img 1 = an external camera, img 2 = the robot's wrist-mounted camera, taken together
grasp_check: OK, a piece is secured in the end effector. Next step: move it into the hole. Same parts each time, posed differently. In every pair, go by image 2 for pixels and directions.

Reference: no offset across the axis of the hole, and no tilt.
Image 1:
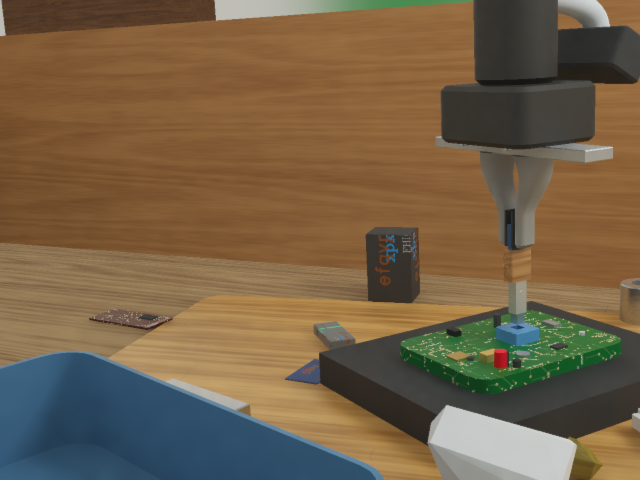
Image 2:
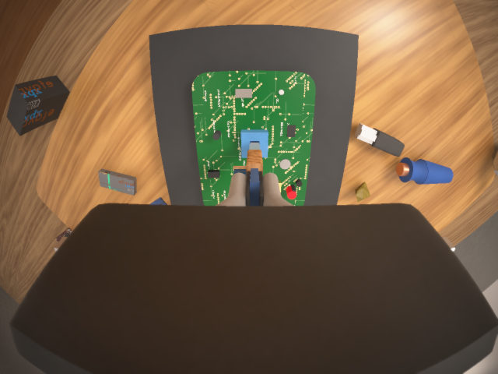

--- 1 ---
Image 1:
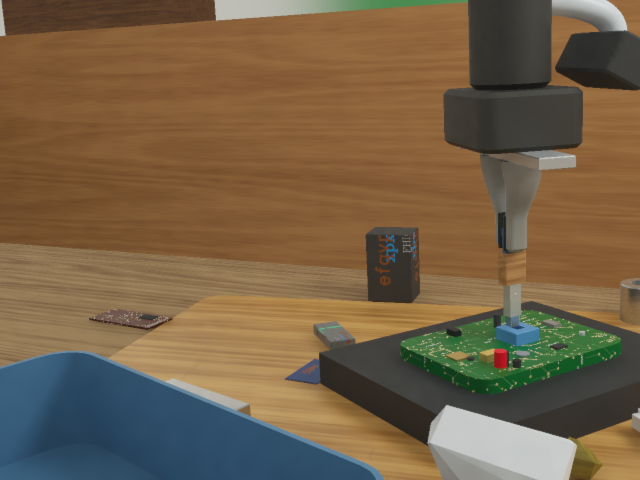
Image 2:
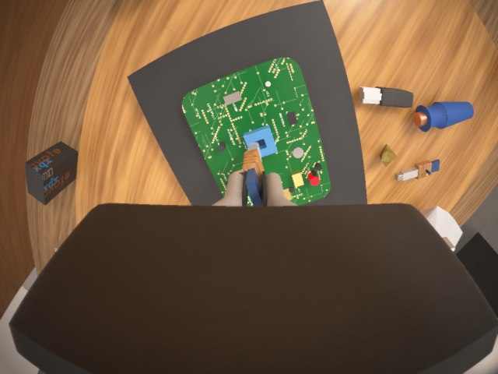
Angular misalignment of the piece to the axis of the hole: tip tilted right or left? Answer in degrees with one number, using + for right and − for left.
0
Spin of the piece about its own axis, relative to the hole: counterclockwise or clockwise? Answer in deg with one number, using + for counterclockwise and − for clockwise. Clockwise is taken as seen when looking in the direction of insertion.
-3
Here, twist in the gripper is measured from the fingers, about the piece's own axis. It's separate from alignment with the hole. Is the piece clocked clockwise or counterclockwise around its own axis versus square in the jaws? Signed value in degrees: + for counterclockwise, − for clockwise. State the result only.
17
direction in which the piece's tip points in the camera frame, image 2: [0.00, -0.48, 0.88]

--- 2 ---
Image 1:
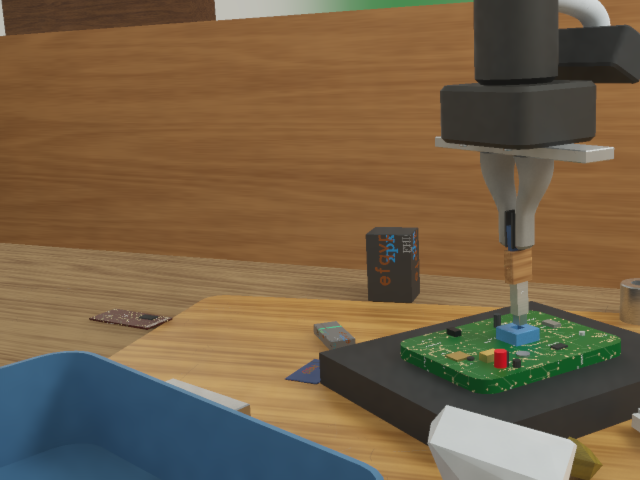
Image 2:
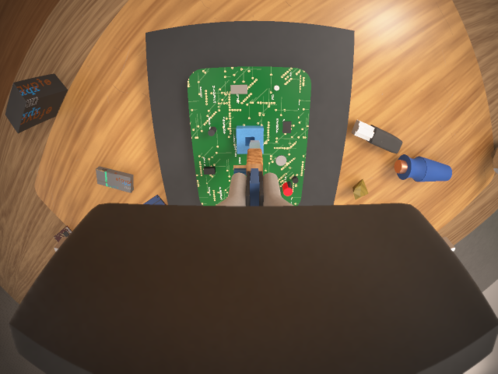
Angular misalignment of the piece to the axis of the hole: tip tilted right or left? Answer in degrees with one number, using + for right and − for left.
0
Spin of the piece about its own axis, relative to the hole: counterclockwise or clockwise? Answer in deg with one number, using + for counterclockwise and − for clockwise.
0
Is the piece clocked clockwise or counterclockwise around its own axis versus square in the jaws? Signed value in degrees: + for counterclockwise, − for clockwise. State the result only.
0
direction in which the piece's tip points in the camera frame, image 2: [0.00, -0.51, 0.86]

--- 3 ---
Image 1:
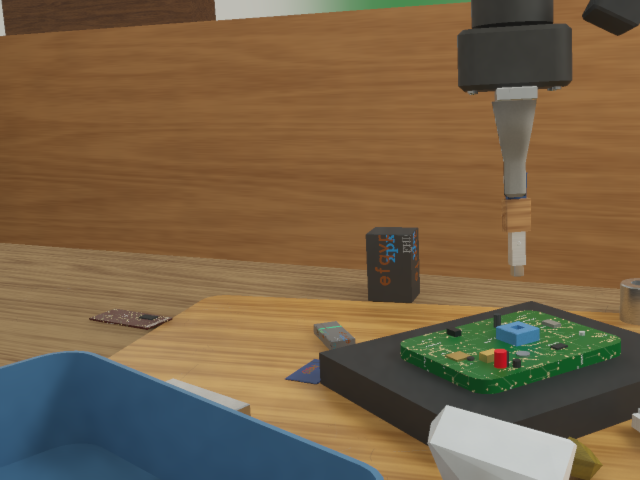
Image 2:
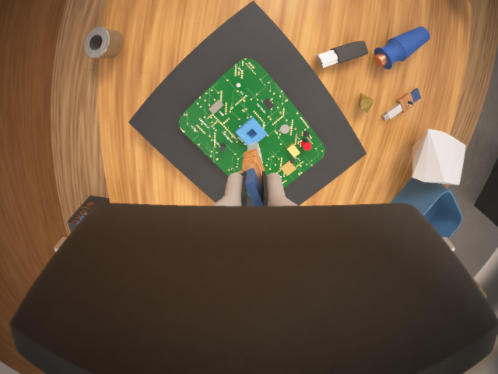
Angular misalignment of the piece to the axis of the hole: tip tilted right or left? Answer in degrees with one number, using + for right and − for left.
4
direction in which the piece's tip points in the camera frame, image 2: [0.00, -0.48, 0.88]

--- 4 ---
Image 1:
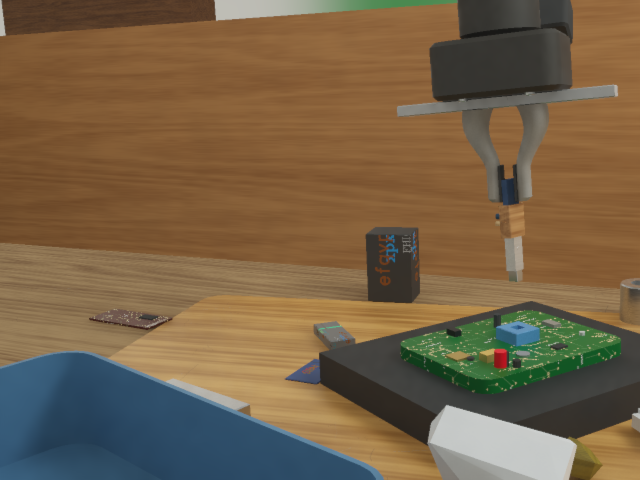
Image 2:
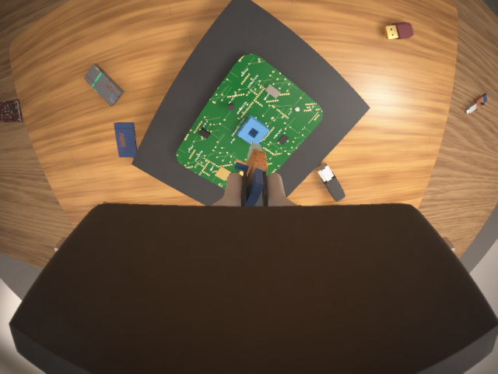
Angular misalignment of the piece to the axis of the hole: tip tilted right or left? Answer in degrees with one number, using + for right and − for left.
3
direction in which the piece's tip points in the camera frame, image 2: [0.00, -0.48, 0.88]
